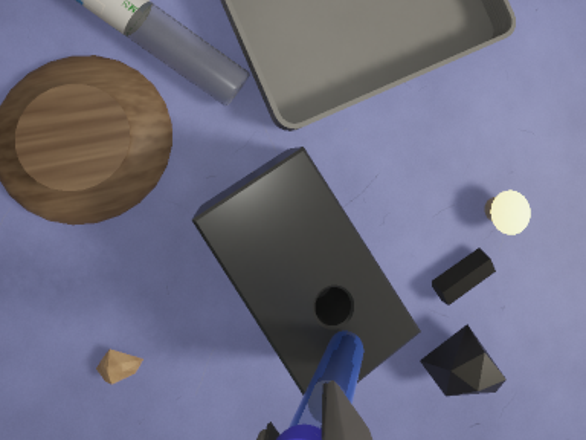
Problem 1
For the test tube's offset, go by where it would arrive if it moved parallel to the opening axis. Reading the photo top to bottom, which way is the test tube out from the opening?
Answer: Toward the bottom
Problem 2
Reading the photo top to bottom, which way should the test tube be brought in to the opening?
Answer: Toward the top
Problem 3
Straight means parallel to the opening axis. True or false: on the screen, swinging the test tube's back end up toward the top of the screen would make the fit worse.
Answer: True
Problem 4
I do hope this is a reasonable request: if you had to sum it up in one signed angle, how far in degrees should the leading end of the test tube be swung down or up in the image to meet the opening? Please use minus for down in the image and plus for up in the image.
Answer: +4°
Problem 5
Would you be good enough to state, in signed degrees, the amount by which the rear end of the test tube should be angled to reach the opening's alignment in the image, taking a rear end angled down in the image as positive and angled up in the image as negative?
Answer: +4°
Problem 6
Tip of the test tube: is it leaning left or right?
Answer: Right.
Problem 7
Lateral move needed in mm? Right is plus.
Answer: -4 mm
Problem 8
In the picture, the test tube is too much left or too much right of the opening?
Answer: Too much right
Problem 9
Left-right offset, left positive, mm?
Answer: -4 mm
